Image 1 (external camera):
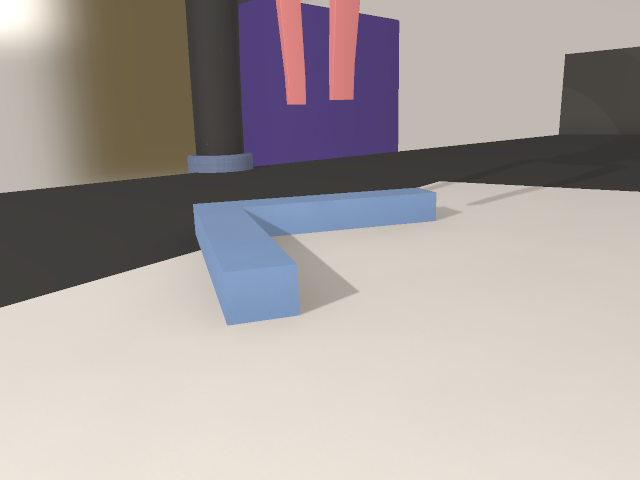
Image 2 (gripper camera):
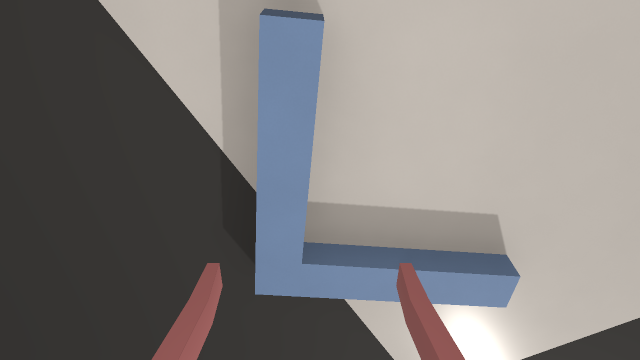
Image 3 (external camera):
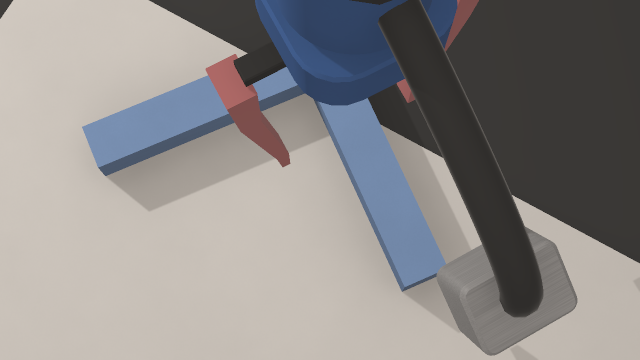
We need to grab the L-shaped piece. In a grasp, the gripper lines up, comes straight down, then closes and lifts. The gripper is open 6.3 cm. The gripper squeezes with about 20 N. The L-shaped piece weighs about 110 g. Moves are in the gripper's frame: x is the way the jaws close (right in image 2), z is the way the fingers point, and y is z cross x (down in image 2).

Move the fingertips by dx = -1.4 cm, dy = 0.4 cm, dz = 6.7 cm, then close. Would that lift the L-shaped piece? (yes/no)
yes

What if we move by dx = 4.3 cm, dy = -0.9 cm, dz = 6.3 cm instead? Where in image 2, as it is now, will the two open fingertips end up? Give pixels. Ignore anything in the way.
[335, 168] and [464, 168]

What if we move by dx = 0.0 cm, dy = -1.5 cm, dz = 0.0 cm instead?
[216, 240] and [403, 241]

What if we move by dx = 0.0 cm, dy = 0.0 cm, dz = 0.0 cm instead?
[221, 274] and [398, 274]

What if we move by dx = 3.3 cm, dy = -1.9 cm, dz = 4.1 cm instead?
[312, 171] and [461, 172]
